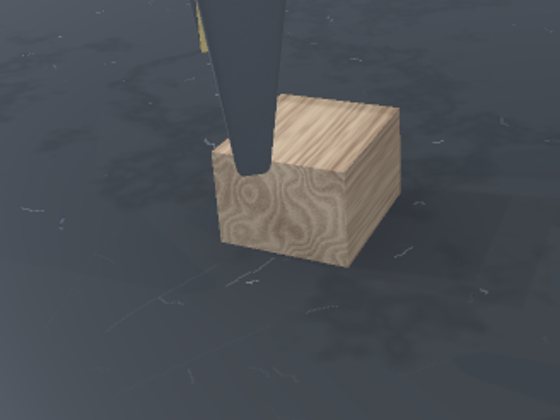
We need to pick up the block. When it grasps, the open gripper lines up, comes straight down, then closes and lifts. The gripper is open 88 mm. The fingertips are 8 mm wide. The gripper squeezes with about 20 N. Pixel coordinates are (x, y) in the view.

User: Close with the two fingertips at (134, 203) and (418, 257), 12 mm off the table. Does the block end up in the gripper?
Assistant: No
